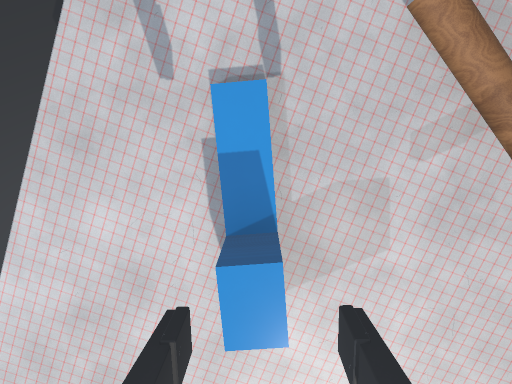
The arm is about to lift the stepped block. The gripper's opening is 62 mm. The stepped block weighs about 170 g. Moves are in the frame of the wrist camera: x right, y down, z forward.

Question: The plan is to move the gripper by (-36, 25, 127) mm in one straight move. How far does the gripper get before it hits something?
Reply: About 61 mm
